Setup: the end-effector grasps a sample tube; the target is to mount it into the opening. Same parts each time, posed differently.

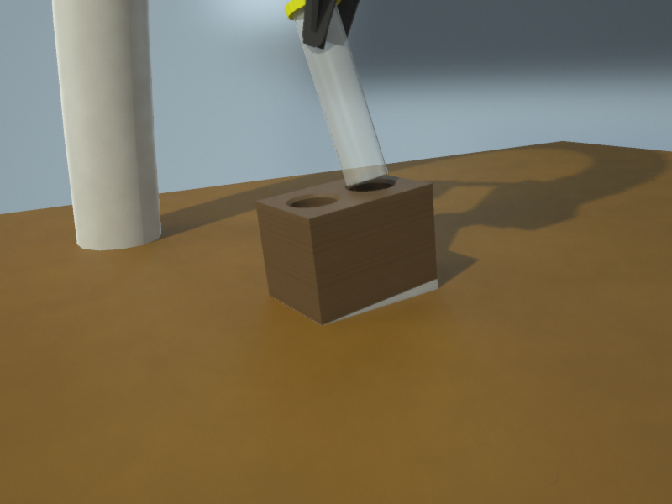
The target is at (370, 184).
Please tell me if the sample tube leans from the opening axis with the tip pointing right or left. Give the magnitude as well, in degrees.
right, 13 degrees
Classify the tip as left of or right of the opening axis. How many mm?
left, 1.2 mm

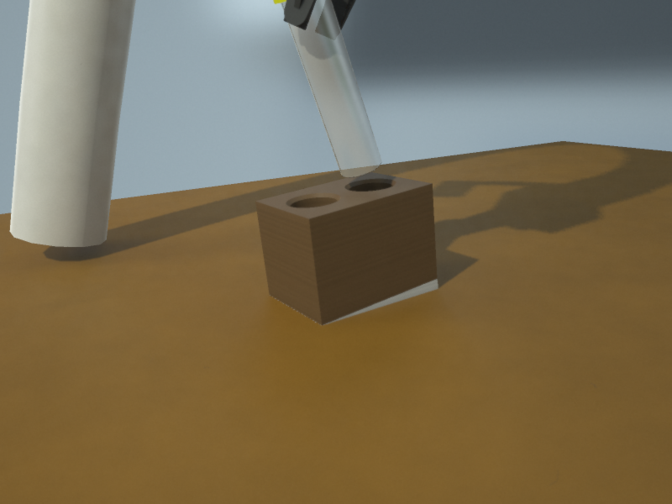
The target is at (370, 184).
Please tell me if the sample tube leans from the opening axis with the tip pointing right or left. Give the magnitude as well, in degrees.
right, 13 degrees
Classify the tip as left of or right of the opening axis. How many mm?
left, 4.2 mm

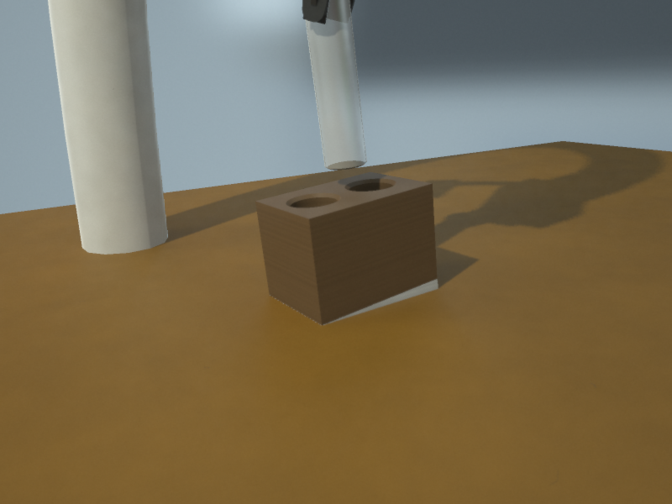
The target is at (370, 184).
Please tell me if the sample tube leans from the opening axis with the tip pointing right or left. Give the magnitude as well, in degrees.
right, 1 degree
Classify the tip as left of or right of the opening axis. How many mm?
left, 13.1 mm

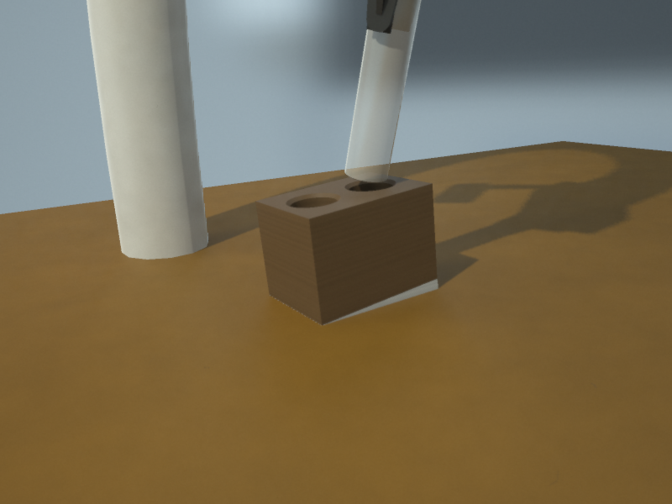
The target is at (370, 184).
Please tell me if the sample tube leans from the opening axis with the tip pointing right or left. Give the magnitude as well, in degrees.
left, 14 degrees
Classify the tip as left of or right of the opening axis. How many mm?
left, 2.3 mm
